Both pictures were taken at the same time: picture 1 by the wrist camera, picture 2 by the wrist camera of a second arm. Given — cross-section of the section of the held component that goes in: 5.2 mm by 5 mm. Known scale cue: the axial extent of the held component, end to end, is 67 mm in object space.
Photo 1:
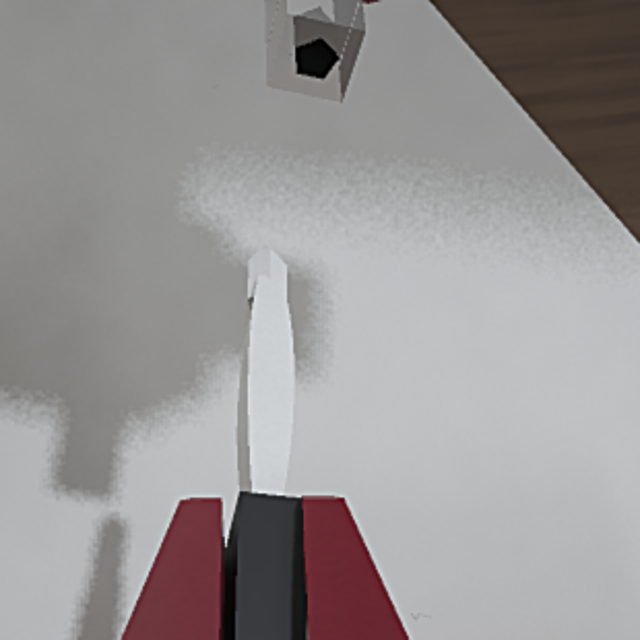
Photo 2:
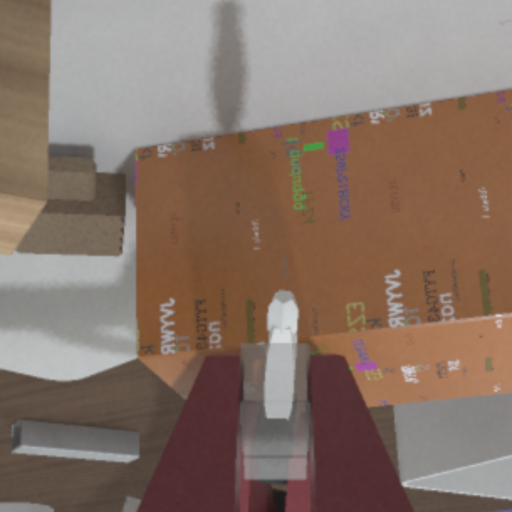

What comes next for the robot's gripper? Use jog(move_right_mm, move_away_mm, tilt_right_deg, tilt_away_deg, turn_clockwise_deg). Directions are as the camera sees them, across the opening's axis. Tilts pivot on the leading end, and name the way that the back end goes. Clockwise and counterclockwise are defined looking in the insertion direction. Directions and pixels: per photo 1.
jog(7.2, -29.2, 1, -1, 4)
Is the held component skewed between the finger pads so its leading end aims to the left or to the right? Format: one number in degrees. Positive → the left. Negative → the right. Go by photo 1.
-1
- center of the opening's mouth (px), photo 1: (315, 59)
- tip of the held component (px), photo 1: (266, 256)
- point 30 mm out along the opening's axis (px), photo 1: (327, 223)
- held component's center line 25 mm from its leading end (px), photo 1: (265, 392)
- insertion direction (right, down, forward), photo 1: [-0.02, -0.79, 0.62]
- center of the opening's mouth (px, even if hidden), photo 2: (275, 451)
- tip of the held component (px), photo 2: (283, 296)
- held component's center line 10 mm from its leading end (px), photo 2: (282, 327)
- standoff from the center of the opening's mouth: 0.2 mm
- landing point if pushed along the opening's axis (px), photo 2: (283, 295)
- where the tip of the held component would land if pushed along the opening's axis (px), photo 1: (266, 255)
